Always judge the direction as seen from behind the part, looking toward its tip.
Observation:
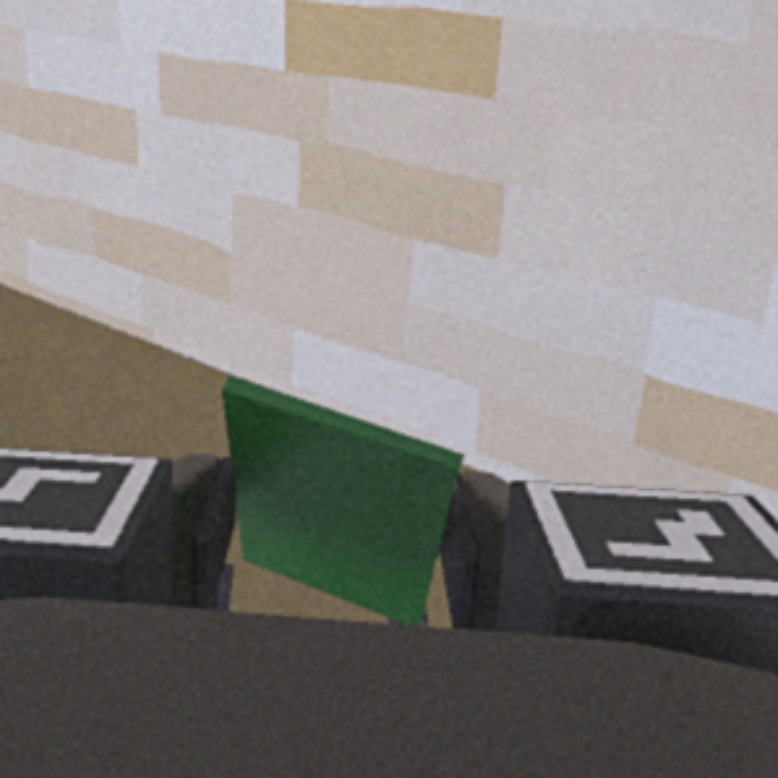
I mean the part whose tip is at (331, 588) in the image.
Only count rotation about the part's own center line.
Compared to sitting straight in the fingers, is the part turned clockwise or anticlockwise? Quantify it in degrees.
18° clockwise
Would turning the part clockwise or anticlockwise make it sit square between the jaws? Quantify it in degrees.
18° anticlockwise
